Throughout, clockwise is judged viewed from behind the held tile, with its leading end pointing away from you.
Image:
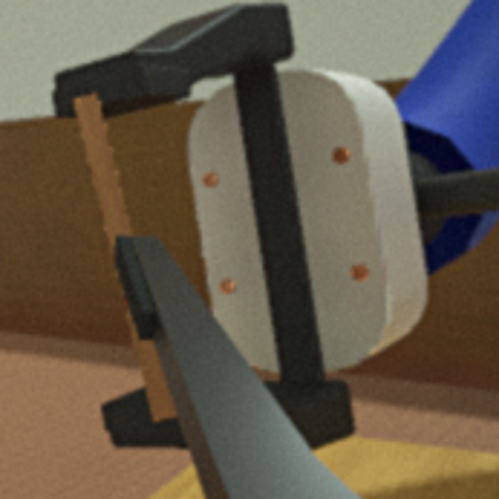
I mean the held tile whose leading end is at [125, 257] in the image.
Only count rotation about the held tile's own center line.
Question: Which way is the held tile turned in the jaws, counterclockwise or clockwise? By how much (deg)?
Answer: clockwise, 5.0°
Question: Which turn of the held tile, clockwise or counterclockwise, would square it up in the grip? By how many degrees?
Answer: counterclockwise, 5.0°
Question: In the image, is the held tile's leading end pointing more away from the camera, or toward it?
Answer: toward
